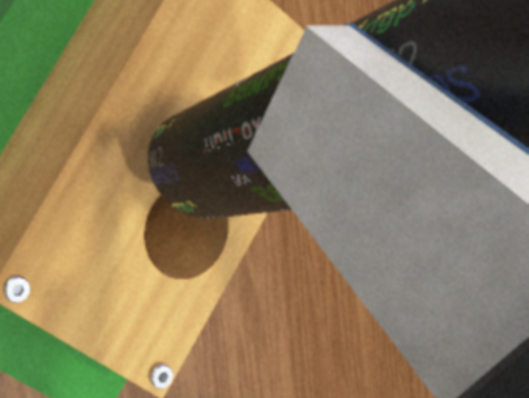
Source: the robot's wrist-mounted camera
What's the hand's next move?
Swing the grasped peg's back end 12° toward the bottom of the picture and 18° further from the camera, pivoting on its tip. Move the grasped peg 17.6 mm toward the bottom of the picture and 11.7 mm further from the camera. Then push it straight in.
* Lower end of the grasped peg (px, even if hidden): (198, 164)
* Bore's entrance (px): (187, 230)
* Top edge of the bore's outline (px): (199, 182)
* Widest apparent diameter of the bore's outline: 99 px
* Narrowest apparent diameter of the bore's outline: 83 px
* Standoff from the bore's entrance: 10.9 mm
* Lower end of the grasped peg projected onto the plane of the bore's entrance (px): (168, 159)
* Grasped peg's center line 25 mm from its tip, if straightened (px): (288, 180)
